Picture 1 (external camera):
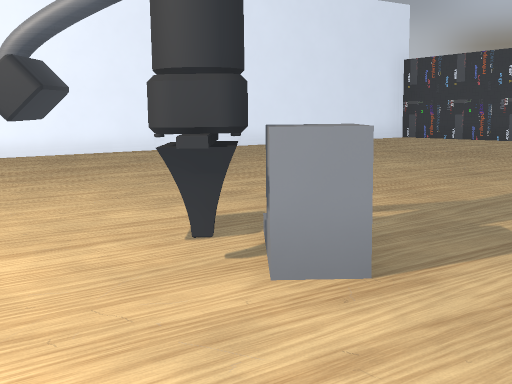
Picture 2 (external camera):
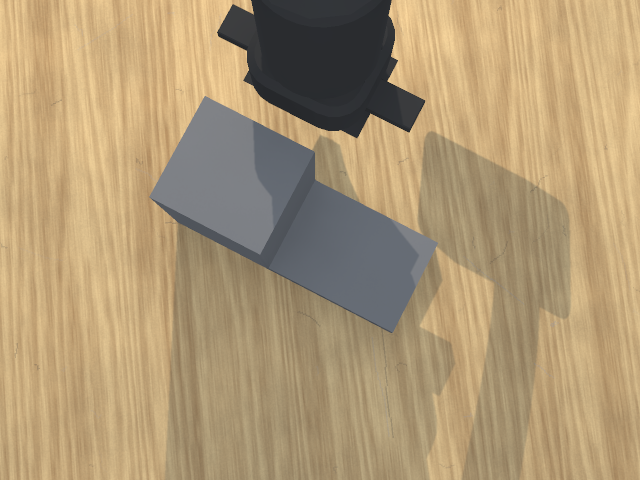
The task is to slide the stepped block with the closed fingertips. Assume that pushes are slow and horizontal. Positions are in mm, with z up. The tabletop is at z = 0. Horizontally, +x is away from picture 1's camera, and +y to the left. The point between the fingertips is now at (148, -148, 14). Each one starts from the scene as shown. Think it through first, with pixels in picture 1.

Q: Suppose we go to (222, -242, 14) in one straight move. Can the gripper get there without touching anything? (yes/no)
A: Path of the gripper's tip: (203, 235) to (358, 209)
Height above the table: 14 mm to 14 mm
After 12 mm, the body of the gripper hits the stepped block at (266, 125).
Answer: no

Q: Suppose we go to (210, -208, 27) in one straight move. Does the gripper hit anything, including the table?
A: Path of the gripper's tip: (203, 235) to (307, 192)
Height above the table: 14 mm to 27 mm
After 18 mm, the body of the gripper hits the stepped block at (266, 125).
Answer: Yes

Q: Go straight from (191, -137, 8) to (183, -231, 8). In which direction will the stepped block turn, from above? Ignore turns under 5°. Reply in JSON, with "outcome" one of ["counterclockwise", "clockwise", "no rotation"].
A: Center of mass: (312, 203)
Path: (191, 229) to (350, 230)
Looking along the push, its line passes 36 mm left of the center of mass.
Pushing on the left turns it clockwise.
Answer: {"outcome": "clockwise"}
